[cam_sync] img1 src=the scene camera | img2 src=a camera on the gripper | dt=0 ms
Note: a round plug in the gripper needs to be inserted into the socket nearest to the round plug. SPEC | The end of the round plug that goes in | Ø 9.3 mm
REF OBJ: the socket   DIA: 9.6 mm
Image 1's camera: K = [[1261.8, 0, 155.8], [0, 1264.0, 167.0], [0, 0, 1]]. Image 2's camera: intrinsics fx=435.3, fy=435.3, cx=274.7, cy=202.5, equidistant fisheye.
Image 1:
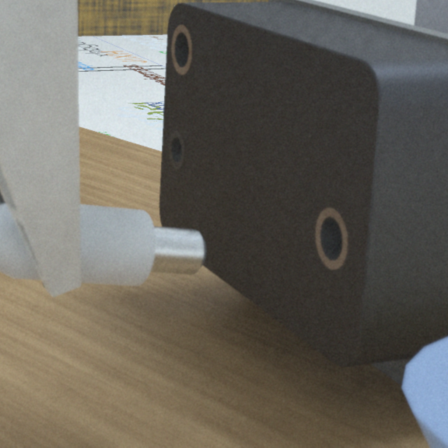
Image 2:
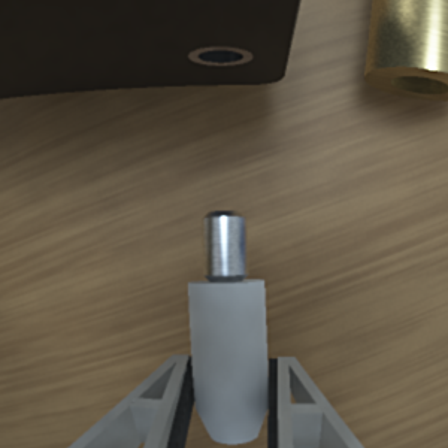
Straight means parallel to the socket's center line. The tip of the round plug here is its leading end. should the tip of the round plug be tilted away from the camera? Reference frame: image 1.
no
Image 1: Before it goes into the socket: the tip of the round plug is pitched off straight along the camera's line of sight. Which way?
Away from the lens
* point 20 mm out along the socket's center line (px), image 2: (219,151)
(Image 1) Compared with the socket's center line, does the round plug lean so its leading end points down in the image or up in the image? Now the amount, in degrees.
down, 8°
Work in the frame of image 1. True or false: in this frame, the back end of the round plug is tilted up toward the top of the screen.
True
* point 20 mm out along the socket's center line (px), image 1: (249,246)
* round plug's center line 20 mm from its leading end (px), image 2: (227,311)
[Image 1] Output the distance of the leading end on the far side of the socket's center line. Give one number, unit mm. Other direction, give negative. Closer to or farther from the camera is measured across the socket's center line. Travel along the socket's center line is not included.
-1
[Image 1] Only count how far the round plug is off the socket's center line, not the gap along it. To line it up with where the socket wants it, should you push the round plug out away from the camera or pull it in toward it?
Push out
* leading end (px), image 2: (223,212)
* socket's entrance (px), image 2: (220,56)
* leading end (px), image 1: (198,252)
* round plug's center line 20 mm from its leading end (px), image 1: (111,245)
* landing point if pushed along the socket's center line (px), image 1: (333,240)
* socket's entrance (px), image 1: (331,238)
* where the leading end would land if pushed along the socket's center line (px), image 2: (225,56)
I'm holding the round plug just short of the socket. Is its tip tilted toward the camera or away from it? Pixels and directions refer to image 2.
Away from the camera.
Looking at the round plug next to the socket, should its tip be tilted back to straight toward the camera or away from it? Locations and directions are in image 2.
Its tip should be tilted back toward the camera.
